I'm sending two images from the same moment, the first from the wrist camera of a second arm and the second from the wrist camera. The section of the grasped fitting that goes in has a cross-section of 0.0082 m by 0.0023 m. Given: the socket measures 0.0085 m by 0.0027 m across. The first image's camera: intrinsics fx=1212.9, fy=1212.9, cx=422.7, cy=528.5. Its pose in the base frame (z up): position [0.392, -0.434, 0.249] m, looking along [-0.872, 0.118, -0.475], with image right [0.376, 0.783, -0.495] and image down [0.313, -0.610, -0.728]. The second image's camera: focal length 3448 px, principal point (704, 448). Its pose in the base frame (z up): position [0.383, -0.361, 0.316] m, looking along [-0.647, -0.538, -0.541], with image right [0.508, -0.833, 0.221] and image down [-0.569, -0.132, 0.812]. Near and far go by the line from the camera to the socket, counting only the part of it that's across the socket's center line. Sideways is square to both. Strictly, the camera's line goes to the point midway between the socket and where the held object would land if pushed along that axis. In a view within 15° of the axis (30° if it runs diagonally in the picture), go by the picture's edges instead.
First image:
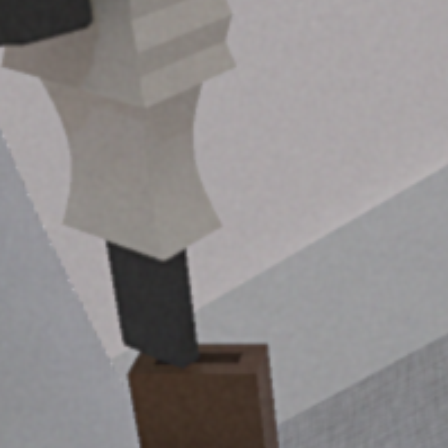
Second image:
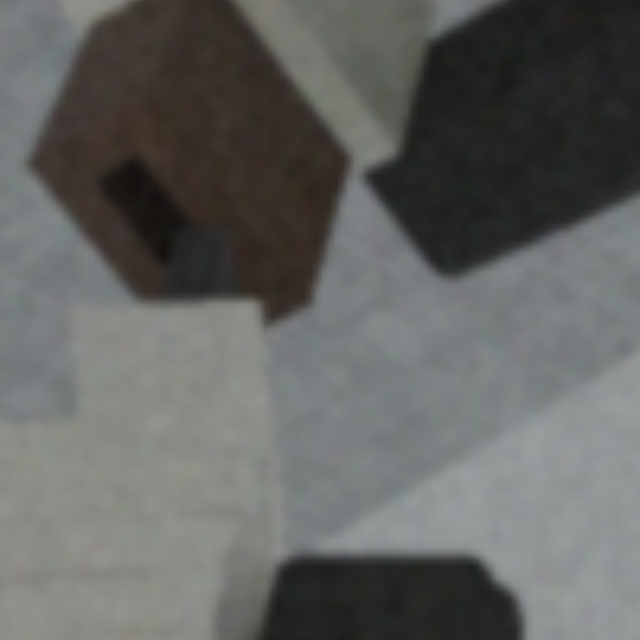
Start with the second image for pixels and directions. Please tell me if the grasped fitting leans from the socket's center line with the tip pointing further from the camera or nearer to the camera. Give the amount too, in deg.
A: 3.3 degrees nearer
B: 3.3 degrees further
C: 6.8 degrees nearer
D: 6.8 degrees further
D

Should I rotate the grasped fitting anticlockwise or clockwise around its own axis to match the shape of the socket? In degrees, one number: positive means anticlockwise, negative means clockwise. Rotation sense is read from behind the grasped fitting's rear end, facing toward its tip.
29.6

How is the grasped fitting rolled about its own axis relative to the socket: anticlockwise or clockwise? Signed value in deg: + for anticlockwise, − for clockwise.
-29.6

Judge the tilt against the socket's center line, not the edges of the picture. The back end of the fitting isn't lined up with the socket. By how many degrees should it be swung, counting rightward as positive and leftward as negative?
-1.7°

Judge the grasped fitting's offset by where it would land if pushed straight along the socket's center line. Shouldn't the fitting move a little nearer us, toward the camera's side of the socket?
Yes

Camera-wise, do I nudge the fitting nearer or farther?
nearer
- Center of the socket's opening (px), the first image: (198, 358)
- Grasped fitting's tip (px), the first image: (161, 352)
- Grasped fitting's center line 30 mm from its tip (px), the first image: (117, 49)
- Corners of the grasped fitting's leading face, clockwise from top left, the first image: (124, 345), (139, 336), (197, 359), (183, 369)
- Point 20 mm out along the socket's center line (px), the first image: (170, 160)
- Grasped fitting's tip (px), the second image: (214, 303)
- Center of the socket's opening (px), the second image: (169, 235)
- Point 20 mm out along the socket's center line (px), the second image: (84, 466)
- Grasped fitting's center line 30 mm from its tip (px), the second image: (133, 618)
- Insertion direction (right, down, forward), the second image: [0.05, -0.54, 0.84]
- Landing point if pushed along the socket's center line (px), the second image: (216, 296)
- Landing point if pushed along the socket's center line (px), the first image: (161, 358)

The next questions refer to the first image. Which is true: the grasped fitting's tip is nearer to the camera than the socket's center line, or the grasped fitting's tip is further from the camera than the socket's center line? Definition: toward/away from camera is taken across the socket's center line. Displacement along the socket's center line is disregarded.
Further

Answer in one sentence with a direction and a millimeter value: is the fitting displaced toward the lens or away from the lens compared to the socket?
It is displaced 1.1 mm away from the lens.

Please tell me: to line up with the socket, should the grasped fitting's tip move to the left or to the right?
Right

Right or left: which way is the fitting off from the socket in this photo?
It's off to the left.
